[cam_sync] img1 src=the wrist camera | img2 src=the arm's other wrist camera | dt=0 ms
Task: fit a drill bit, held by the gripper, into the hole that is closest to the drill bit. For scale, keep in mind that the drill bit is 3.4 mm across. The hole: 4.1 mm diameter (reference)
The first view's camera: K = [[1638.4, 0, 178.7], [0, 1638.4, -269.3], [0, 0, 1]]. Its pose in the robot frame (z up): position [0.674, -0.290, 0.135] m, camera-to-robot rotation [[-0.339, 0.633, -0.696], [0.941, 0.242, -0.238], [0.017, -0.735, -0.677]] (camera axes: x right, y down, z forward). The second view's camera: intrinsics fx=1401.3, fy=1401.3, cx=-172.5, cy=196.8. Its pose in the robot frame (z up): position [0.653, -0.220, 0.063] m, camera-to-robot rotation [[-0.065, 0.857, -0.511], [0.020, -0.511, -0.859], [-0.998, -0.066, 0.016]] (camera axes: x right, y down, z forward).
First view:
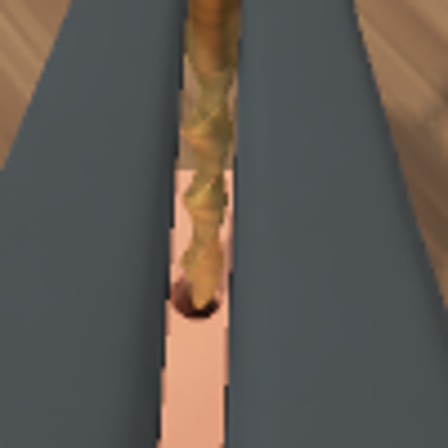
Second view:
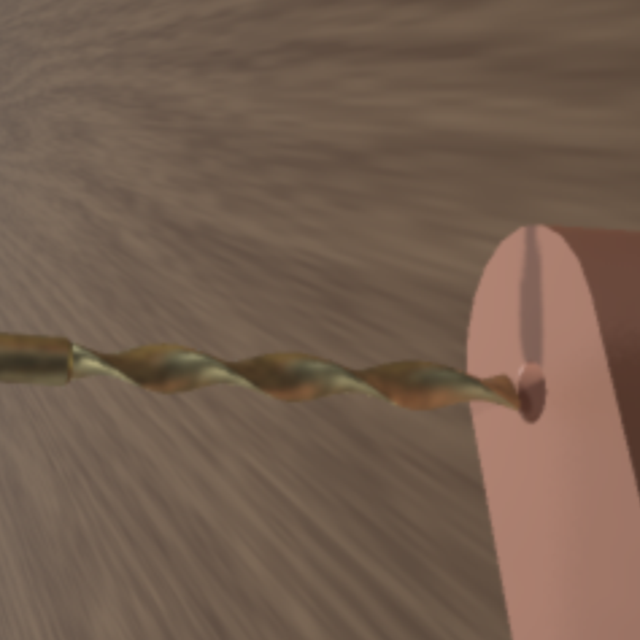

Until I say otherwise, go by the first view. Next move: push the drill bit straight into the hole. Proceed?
Yes. It's lined up and straight, so guide it straight in.
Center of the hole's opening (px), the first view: [197, 294]
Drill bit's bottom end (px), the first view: [199, 288]
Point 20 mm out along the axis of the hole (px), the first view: [204, 151]
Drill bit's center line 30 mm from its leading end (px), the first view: [211, 54]
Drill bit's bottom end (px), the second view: [510, 392]
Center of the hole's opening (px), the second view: [530, 392]
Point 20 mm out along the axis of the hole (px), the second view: [238, 372]
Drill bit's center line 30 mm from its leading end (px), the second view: [71, 362]
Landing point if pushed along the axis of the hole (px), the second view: [532, 393]
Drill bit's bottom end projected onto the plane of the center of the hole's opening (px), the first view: [198, 298]
